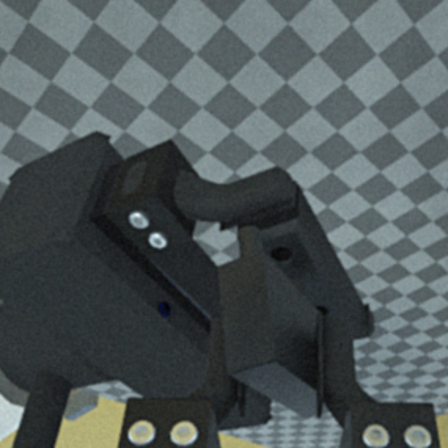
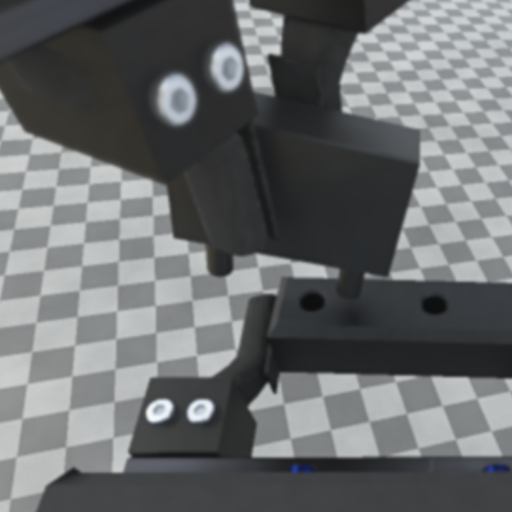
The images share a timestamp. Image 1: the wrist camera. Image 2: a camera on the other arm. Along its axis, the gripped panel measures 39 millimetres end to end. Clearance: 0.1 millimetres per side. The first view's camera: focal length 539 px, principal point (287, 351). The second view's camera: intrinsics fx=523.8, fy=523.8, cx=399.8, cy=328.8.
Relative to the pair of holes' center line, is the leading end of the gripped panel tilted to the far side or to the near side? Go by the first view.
Near side
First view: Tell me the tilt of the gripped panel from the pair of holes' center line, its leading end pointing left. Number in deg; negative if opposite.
8.0
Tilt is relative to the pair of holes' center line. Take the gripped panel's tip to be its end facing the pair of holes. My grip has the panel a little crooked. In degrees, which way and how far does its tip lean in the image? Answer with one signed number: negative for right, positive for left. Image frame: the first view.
8.0°
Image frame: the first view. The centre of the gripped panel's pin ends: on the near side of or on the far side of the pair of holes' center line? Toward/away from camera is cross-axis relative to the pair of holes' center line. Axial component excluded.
Near side
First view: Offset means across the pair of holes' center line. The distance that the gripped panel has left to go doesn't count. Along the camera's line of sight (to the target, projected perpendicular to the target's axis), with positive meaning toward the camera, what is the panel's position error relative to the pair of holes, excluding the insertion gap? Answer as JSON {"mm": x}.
{"mm": 17.5}
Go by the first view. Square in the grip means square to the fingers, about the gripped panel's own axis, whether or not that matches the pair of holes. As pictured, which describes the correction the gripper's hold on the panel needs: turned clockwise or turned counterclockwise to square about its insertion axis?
It needs to be turned clockwise.
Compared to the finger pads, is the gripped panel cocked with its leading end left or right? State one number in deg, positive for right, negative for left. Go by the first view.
-8.1
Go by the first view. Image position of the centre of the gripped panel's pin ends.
(273, 258)
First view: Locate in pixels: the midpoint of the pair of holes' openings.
(301, 286)
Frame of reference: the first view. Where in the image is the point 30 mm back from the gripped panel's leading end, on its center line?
(287, 361)
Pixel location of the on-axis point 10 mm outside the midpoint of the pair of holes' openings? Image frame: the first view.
(301, 312)
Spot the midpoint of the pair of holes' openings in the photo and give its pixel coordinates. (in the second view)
(373, 301)
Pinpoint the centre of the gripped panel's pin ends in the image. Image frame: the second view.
(285, 281)
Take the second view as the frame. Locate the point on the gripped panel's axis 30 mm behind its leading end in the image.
(295, 162)
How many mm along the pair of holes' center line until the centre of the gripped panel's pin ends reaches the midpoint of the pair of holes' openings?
5.7 mm
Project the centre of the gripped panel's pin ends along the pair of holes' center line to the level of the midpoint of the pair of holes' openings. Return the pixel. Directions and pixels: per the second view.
(289, 298)
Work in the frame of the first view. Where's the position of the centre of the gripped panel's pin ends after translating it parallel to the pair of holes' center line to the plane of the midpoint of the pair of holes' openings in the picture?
(273, 243)
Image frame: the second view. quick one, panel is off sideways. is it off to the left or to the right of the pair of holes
to the left
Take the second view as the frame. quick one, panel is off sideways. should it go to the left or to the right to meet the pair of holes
to the right
